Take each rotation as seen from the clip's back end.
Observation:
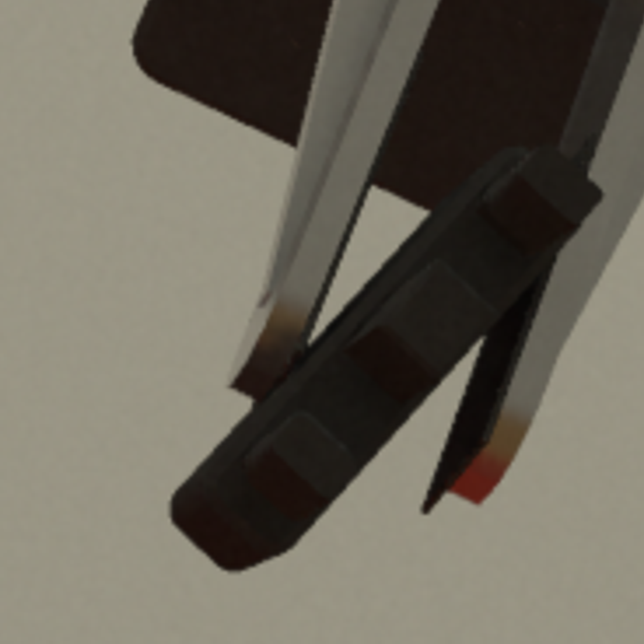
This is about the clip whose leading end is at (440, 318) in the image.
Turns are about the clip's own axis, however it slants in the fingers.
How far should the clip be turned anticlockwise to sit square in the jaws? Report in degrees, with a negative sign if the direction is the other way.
-18
